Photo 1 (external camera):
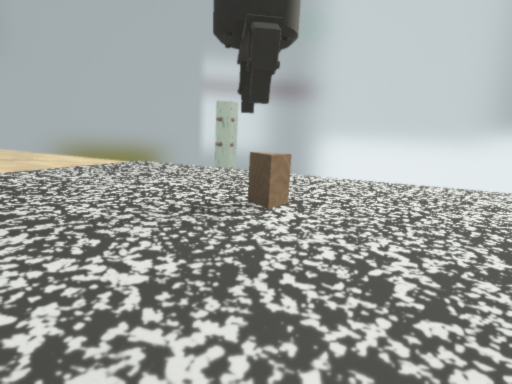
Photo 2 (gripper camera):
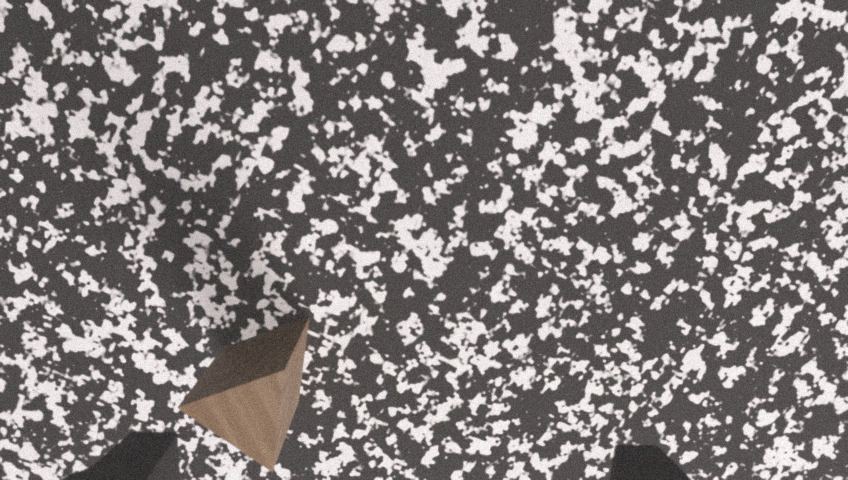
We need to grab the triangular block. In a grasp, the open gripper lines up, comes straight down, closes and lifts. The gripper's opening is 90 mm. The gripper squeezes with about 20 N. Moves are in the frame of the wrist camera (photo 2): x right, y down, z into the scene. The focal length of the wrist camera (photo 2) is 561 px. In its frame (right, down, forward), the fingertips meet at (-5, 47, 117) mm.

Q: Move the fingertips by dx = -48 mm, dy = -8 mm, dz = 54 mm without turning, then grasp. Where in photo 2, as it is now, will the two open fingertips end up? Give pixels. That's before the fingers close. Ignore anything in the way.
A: (97, 361) and (395, 370)

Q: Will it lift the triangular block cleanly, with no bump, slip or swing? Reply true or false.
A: true

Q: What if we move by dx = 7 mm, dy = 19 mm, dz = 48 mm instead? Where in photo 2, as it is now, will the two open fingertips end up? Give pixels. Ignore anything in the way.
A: (273, 459) and (579, 467)

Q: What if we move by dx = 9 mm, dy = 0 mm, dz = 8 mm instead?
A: (234, 445) and (639, 455)

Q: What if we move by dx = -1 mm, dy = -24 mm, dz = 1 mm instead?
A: (176, 343) and (603, 356)
